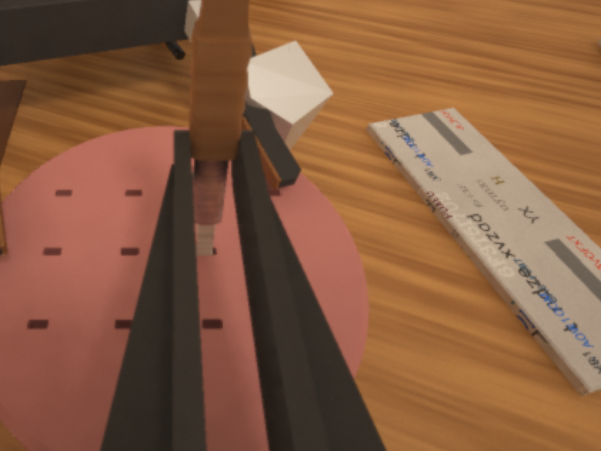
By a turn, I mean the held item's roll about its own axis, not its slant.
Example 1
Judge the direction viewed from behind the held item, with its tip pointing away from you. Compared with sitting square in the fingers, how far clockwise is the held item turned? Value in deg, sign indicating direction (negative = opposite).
0
